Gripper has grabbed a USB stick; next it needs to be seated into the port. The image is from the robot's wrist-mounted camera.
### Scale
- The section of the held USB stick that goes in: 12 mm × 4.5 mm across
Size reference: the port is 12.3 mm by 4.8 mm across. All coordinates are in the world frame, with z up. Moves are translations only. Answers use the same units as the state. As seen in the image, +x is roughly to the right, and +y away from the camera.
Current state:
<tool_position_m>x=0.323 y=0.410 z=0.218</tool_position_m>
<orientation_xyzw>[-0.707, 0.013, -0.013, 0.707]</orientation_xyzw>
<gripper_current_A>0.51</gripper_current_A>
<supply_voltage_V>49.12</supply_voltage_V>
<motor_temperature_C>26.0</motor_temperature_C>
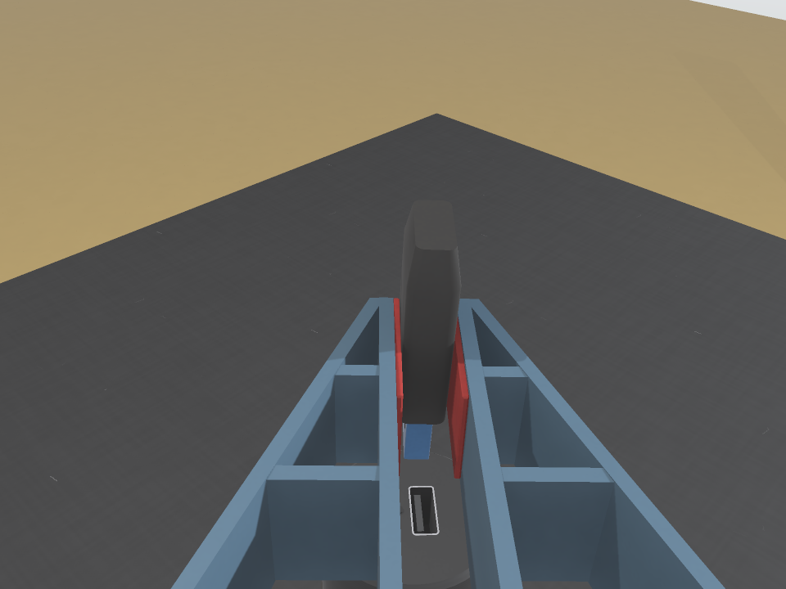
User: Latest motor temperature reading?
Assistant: 26.0 C
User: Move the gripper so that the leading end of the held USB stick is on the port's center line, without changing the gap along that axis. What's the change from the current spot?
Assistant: x=0.003 y=0.005 z=0.000
